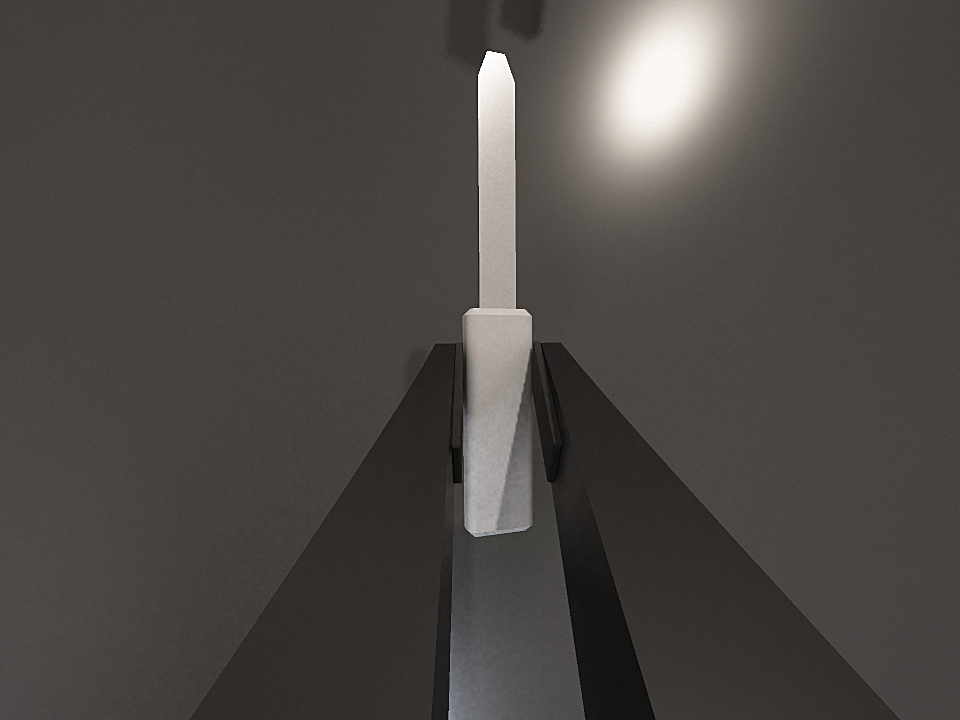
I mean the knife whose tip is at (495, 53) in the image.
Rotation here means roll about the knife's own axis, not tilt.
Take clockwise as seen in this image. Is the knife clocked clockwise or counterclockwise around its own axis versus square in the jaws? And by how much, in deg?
Clockwise, 15°

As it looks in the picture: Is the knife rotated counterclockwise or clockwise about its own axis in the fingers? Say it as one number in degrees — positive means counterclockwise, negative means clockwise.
-15

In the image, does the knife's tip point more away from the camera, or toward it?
Away
